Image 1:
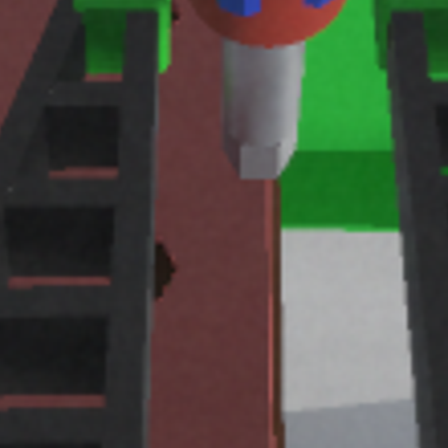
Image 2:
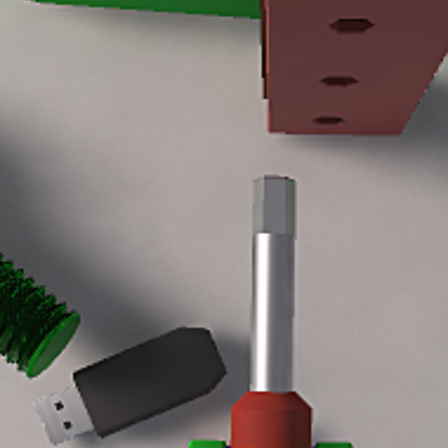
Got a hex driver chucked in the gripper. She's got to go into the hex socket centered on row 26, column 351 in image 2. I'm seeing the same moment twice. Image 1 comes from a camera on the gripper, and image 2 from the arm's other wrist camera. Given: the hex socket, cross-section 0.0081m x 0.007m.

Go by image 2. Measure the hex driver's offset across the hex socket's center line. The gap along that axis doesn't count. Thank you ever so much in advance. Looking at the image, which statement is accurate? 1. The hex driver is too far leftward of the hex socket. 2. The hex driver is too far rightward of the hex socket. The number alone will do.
1

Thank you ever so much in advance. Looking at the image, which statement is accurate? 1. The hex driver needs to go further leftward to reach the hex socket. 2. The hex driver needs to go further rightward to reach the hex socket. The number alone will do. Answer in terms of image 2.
2

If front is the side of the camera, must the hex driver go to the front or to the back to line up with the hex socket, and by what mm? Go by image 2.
To the front, 3.4 mm.
